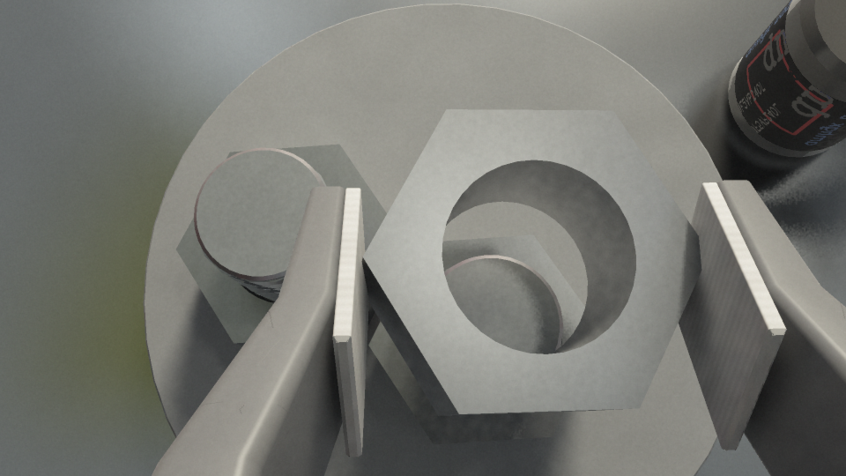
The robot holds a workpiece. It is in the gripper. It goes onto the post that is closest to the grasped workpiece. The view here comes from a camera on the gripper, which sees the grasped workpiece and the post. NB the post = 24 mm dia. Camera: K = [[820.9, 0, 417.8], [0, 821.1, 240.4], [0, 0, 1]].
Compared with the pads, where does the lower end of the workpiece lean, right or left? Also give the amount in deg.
6° left
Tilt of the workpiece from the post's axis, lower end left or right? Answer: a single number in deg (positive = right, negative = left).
-8
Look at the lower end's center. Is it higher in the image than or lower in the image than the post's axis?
higher
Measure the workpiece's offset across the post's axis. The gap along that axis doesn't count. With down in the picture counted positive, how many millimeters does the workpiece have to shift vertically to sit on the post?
5.2 mm
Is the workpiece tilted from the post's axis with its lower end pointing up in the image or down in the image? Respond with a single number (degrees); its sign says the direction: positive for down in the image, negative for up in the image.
+1
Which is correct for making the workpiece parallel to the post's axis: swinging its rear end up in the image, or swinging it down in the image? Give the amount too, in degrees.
1° down
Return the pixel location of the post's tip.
[492, 324]
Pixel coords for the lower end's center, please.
[506, 281]
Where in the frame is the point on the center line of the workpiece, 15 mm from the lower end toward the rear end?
[530, 262]
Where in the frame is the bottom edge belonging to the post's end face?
[493, 392]
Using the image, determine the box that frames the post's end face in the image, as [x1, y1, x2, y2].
[425, 258, 559, 392]
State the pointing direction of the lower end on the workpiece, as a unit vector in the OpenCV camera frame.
[-0.10, 0.22, 0.97]
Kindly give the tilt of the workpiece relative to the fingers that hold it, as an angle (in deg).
54
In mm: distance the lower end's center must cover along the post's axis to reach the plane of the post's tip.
Hard to tell when looking along the axis: roughly 8 to 22 mm. A look from the side would settle it.
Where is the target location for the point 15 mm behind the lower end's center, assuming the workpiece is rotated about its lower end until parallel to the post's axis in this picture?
[515, 264]
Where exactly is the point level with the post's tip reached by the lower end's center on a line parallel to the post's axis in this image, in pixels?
[501, 292]
